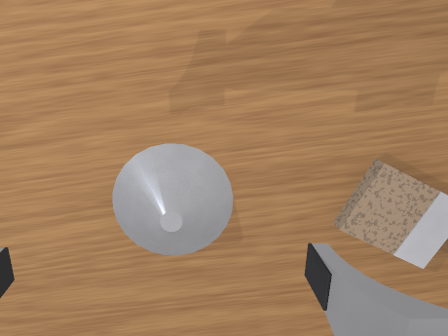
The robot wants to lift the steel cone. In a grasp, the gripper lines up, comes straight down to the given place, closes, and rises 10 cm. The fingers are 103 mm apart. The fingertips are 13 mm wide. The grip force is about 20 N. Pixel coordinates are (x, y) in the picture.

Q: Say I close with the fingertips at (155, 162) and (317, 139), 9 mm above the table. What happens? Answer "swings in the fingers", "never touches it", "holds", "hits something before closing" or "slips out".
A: hits something before closing
